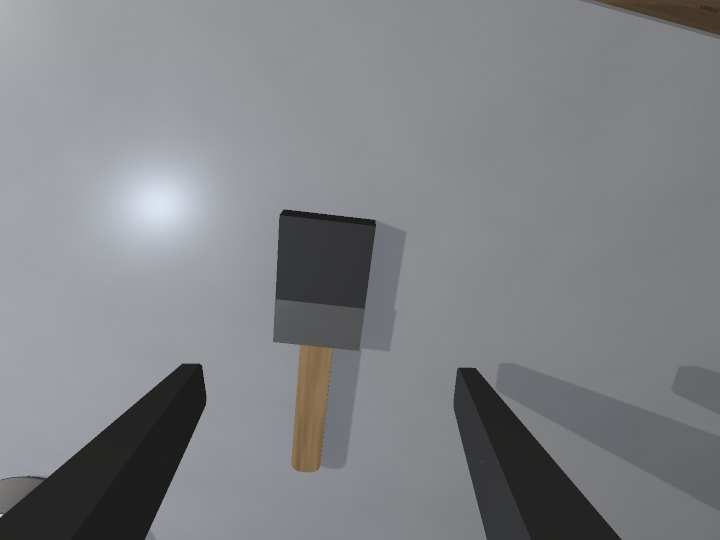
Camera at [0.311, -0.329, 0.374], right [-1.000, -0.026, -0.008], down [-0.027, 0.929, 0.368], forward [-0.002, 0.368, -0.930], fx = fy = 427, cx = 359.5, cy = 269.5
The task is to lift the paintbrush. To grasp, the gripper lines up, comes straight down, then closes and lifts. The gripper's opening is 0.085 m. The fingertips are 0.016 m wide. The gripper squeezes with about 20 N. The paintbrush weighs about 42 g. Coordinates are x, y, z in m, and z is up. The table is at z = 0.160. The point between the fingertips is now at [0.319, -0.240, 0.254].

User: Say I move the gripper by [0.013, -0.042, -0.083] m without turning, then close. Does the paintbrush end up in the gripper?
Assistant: No
